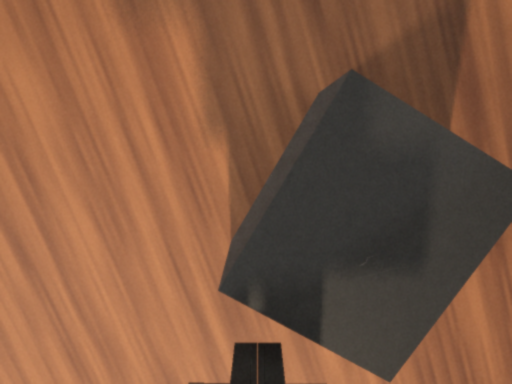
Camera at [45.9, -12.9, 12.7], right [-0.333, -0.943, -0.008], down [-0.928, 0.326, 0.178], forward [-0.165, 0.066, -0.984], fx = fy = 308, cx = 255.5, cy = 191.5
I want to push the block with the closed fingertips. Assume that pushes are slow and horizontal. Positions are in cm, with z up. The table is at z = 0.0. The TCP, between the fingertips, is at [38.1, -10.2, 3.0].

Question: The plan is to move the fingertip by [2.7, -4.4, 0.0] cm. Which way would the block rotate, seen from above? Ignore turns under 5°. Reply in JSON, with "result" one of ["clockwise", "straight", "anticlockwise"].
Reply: {"result": "anticlockwise"}
